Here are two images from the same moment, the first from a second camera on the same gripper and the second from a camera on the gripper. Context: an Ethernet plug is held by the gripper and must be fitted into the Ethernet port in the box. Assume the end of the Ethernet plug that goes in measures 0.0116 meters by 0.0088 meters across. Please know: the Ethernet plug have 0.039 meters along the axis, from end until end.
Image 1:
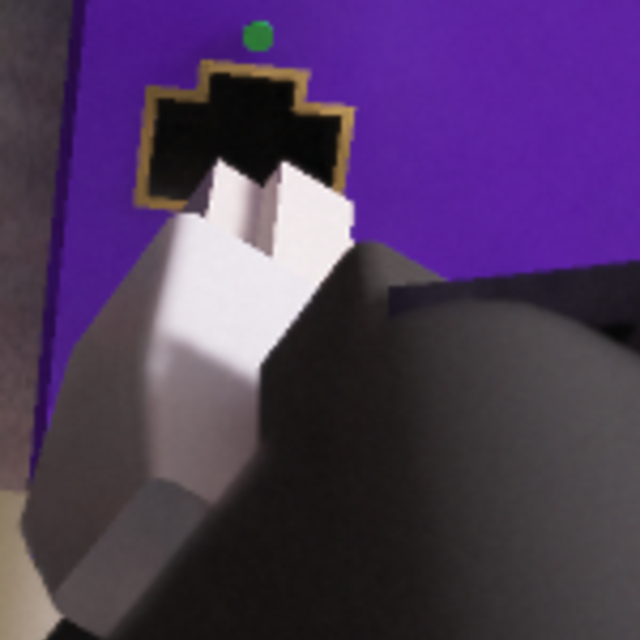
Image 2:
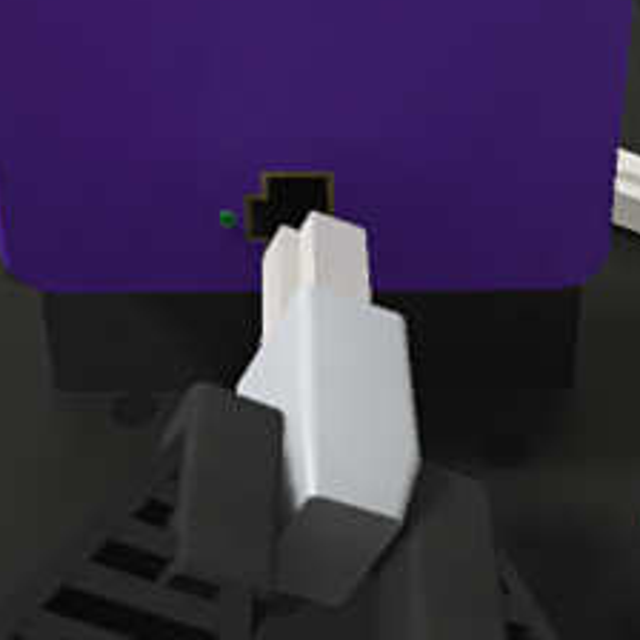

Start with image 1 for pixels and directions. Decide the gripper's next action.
Swing the Ethernet plug's rear end 3 deg right, pivoting on its tip. Roll it 27 deg counterclockwise, as seen from its rear end. Move the Ethernet plug 1.5 mm left and 2.6 mm toward the camera. Then push it straight in.
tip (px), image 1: (267, 246)
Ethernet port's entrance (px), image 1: (243, 157)
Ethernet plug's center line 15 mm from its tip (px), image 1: (255, 360)
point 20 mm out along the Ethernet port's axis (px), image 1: (242, 281)
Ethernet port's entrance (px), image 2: (298, 218)
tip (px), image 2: (316, 254)
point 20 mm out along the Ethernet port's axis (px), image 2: (293, 333)
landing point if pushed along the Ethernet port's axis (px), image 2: (317, 205)
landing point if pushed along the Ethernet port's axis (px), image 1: (266, 192)
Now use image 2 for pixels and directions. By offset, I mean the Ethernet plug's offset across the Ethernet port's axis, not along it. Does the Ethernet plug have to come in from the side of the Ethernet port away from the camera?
No
